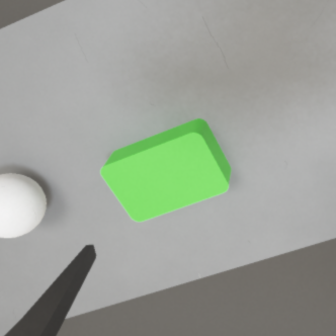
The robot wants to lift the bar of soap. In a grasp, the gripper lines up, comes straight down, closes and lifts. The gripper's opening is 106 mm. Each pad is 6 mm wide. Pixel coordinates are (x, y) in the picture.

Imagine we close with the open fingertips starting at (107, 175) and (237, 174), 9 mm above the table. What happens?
It's held firmly, and lifts cleanly.
